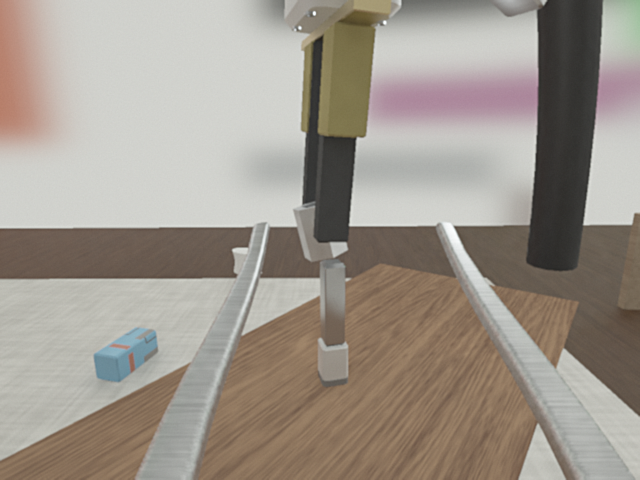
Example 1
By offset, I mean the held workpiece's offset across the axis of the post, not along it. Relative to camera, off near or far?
Far
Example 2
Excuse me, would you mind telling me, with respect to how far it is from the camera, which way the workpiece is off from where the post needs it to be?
Too far from the camera
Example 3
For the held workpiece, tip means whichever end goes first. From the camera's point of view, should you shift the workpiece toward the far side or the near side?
The near side
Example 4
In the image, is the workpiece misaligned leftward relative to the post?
Yes
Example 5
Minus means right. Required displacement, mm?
-3.7 mm
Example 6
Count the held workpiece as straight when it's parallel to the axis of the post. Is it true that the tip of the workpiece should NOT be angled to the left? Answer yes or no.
no
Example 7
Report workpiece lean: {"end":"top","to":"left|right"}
{"end":"top","to":"left"}
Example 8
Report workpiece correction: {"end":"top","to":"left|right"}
{"end":"top","to":"right"}
